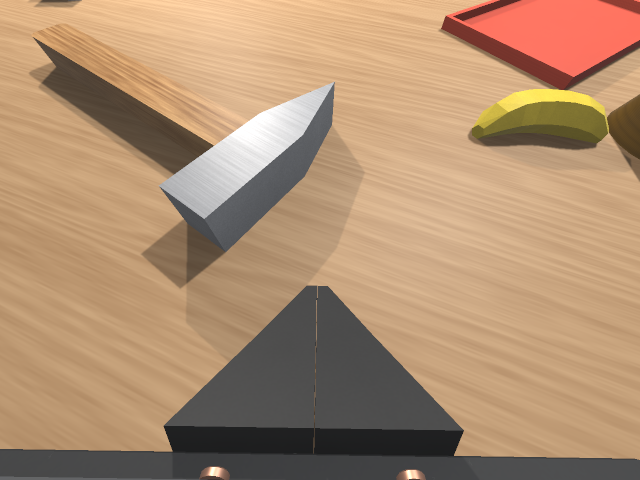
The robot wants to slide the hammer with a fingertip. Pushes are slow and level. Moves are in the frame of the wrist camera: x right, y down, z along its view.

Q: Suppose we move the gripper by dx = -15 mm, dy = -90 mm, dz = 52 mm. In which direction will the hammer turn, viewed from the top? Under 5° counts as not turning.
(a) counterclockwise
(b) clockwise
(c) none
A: a

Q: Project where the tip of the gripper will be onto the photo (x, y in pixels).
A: (294, 137)

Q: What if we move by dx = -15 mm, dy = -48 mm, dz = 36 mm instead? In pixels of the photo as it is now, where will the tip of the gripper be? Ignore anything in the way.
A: (292, 199)

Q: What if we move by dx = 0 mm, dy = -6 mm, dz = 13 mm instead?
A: (317, 277)

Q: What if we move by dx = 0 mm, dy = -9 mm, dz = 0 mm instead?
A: (317, 273)

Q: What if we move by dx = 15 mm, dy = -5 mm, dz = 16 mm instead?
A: (347, 277)
